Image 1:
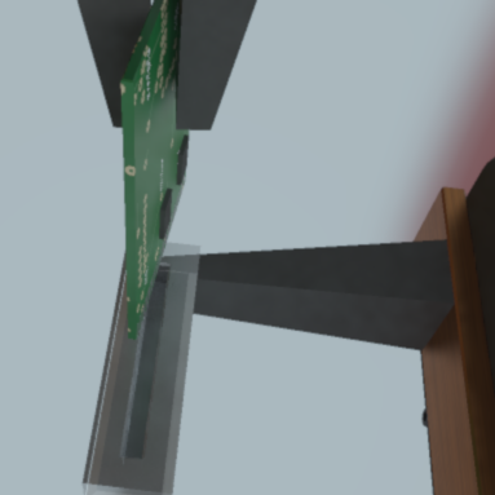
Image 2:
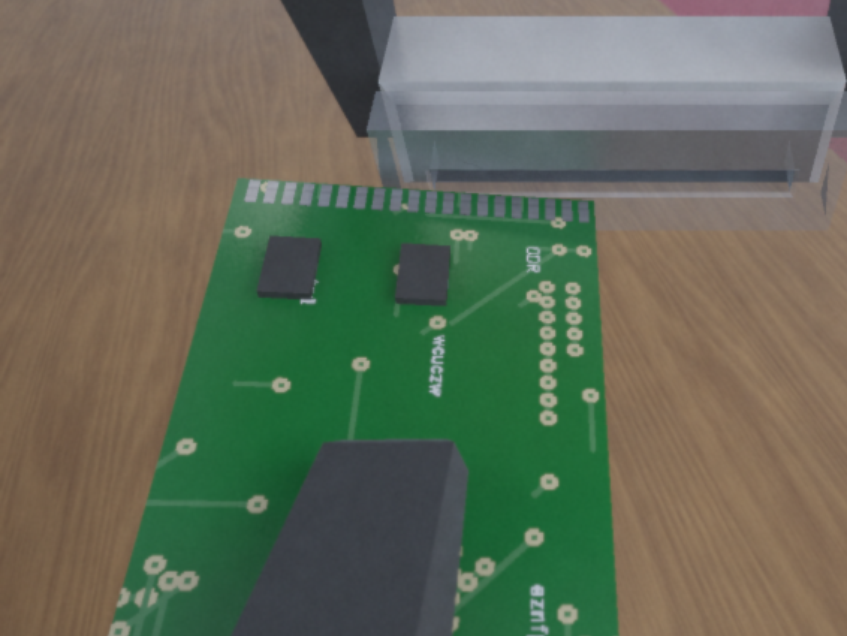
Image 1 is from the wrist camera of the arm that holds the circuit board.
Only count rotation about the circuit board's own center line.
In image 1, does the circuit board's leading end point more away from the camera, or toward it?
Away
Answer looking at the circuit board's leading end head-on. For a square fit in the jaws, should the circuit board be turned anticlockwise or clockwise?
Clockwise
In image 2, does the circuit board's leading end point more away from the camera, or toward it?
Away
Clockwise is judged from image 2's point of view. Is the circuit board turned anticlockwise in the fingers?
No
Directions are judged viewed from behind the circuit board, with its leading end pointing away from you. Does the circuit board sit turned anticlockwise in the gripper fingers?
No
